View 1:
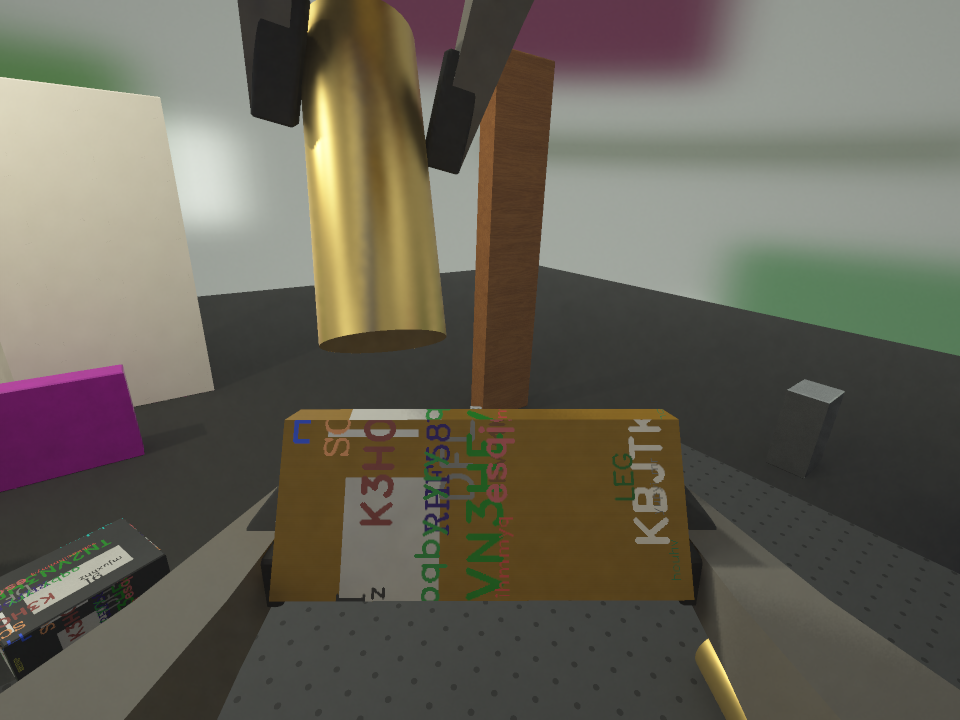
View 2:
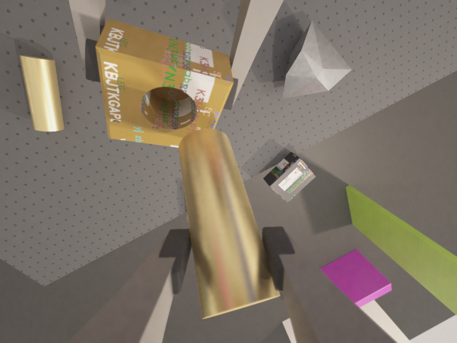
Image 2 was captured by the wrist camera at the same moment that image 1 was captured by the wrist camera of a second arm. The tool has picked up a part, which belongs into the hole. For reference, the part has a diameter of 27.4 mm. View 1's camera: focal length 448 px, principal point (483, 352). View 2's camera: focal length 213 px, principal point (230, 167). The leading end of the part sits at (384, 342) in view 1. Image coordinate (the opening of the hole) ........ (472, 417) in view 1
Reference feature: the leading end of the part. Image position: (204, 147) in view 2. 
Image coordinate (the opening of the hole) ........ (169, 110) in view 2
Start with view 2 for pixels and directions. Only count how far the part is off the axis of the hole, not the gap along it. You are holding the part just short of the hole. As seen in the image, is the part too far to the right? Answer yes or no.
Yes
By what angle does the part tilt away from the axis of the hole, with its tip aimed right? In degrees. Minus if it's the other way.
-7
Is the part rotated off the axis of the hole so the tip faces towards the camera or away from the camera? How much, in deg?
3° away
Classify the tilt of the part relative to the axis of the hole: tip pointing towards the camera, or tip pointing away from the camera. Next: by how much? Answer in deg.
3° away
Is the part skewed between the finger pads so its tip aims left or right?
Left
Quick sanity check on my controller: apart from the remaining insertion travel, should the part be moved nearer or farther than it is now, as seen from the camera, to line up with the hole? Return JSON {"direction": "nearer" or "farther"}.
{"direction": "nearer"}
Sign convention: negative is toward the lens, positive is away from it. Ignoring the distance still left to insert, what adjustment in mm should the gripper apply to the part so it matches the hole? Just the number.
-9
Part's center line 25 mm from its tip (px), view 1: (375, 234)
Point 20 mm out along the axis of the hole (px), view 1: (472, 321)
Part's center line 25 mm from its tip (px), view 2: (213, 187)
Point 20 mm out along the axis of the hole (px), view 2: (167, 139)
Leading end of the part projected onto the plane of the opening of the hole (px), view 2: (203, 124)
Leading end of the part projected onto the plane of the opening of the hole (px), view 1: (381, 419)
